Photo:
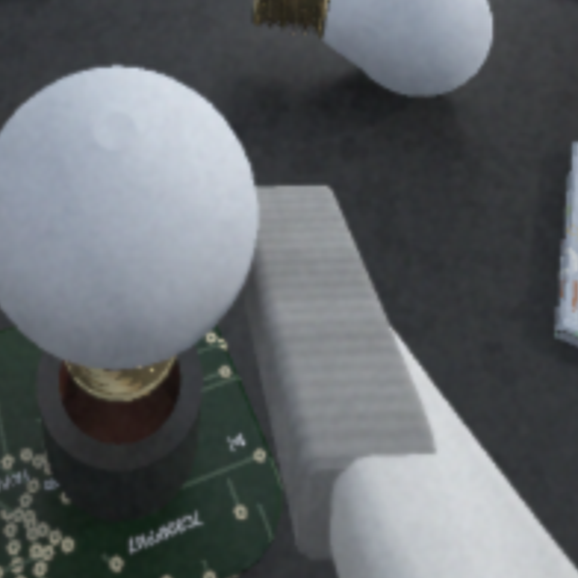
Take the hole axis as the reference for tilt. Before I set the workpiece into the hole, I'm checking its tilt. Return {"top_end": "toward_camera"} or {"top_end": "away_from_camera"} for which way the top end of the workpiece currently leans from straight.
{"top_end": "toward_camera"}
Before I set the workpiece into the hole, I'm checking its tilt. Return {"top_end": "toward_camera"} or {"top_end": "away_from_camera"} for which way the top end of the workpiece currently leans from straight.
{"top_end": "toward_camera"}
